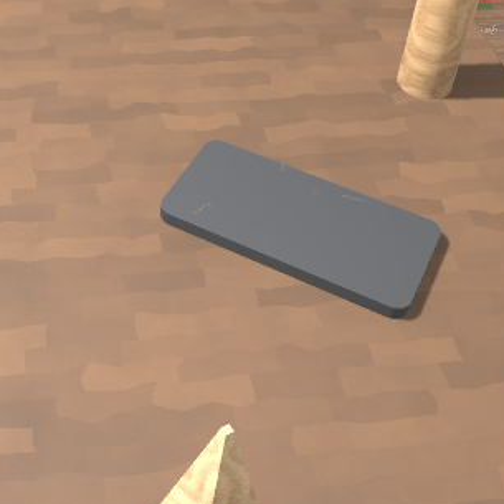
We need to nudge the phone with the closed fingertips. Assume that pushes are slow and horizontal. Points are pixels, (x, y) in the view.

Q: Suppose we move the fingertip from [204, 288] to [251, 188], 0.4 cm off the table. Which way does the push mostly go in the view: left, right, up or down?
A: up

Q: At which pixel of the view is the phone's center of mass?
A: [298, 221]

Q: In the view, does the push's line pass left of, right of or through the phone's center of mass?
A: Left of it

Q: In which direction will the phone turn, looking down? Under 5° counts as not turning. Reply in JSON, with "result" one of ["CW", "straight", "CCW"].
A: {"result": "CW"}
